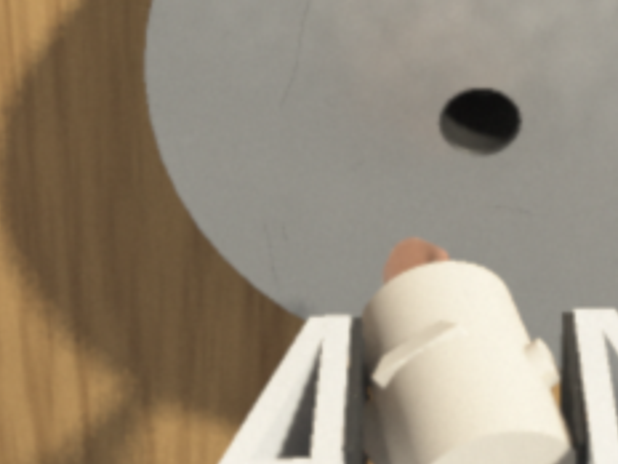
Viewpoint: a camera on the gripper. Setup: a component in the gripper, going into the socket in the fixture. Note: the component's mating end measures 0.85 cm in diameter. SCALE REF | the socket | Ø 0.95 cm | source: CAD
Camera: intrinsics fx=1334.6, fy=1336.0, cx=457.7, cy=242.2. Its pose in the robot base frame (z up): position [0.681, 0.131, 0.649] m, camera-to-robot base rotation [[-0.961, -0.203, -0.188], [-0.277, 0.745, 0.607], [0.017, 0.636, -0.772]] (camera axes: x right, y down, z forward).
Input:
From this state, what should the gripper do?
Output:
Swing the component's tail end 13° to the left, pivoting on its tip. Move the component 8.8 mm to the right and 9.5 mm nearer to the camera. Then guide it straight in.

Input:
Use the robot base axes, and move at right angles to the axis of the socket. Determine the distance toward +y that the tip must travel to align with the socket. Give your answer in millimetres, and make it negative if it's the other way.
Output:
-11.6

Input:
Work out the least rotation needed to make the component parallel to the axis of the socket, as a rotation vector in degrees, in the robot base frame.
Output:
[-4, 12, 0]

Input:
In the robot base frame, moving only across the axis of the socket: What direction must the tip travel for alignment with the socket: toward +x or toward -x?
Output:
-x

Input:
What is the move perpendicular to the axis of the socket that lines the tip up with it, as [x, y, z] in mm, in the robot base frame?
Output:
[-5.8, -11.6, 0.0]

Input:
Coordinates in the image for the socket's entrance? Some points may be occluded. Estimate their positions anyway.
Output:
(480, 122)

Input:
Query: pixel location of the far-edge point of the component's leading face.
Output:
(411, 269)

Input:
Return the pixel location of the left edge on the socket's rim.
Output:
(442, 123)

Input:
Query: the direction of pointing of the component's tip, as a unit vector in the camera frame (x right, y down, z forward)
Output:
[-0.24, -0.61, 0.76]

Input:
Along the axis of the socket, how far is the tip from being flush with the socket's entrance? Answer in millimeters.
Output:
14.1 mm

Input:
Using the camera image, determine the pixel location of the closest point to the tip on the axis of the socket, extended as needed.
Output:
(483, 190)

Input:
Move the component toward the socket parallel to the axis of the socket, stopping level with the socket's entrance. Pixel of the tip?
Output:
(411, 184)

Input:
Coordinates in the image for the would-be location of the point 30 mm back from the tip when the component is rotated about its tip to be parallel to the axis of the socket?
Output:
(407, 439)
